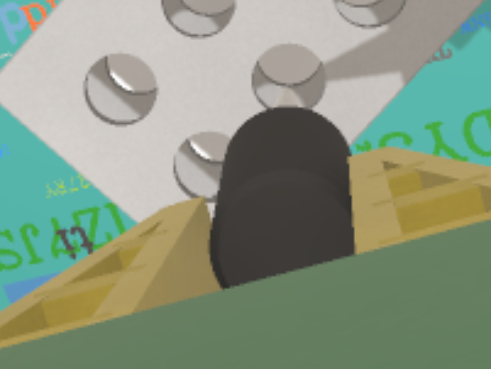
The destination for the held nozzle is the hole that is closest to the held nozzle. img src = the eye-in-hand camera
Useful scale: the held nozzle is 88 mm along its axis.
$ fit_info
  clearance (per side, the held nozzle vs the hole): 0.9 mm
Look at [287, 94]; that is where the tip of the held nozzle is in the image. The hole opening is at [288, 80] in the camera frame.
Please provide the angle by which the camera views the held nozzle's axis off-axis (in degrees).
10°
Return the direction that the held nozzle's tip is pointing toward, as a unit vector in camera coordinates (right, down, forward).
[0.06, -0.14, 0.99]
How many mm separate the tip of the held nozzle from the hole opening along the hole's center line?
Hard to tell from nearly end-on: about 0 to 21 mm. A side view would settle it.
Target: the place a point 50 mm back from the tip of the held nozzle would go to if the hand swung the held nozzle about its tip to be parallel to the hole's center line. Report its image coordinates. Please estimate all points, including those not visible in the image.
[286, 165]
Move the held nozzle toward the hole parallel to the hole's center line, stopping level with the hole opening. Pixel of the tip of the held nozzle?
[287, 85]
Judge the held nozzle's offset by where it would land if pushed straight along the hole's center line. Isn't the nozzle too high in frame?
No
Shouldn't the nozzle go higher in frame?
Yes
